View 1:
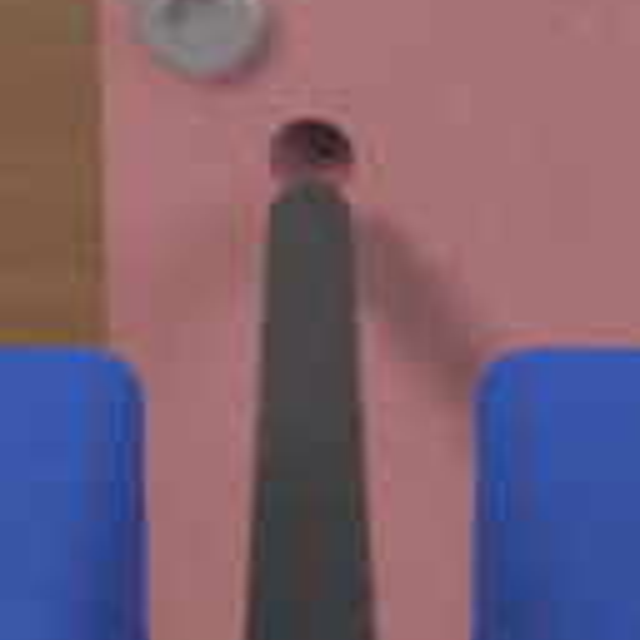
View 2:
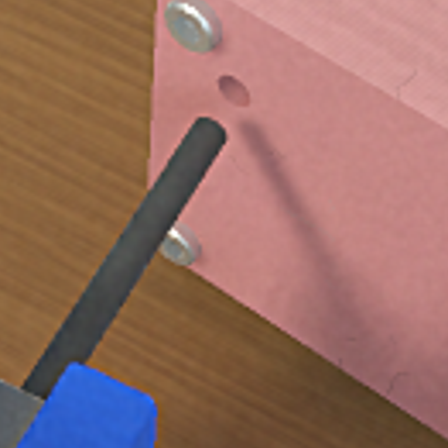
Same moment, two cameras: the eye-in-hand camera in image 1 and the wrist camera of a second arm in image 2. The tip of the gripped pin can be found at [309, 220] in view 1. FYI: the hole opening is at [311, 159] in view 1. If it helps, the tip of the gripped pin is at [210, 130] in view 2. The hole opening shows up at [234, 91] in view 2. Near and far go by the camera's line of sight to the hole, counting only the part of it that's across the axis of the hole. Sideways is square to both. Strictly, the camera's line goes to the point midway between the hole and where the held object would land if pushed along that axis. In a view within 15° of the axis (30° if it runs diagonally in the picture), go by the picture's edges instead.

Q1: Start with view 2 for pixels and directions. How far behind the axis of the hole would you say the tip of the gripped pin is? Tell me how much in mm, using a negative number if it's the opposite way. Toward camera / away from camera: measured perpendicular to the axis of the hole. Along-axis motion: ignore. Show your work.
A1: View 2: tip at [210, 130], hole at [234, 91]
View 1: tip at [309, 220], hole at [311, 159]
Let g be the gap along the axis, d the offset away from view 2's camera, and s the offset to the right in view 2
s ≈ 1.2 mm
In view 2 it looks 4.8 mm out along the axis: 0.84 g + 0.54 d = 4.8
In view 1 it looks 2.7 mm out along the axis: 0.4 g + 0.91 d - 0.01 s = 2.7
Solving: g = 5.3 mm, d = 0.7 mm
Answer: 0.7

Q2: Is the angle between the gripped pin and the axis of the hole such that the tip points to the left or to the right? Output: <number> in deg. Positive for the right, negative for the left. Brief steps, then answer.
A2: Tip at [210, 130]
30 mm back along its center line: [75, 340]
If it were straight, that would be at [33, 316]
The difference has a component of 47.6 px to the right
At about 10.04 px/mm, that's 47.6 / 10.04 = 4.7 mm
Its back end leans asin(4.7 / 30) = 9° that way, so its tip points to the left
Answer: -9
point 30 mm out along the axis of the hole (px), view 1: [164, 475]
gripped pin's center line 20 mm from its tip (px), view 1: [309, 437]
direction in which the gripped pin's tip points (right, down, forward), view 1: [0.00, -0.21, 0.98]
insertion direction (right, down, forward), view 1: [0.17, -0.20, 0.96]
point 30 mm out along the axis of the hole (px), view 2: [59, 271]
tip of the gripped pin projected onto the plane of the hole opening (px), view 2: [239, 100]
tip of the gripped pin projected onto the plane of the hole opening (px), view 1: [328, 178]

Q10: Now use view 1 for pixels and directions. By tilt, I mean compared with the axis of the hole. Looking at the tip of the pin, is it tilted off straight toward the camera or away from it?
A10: Away

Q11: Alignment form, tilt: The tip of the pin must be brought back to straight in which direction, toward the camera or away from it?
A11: The tip must be brought back 4° toward the camera.
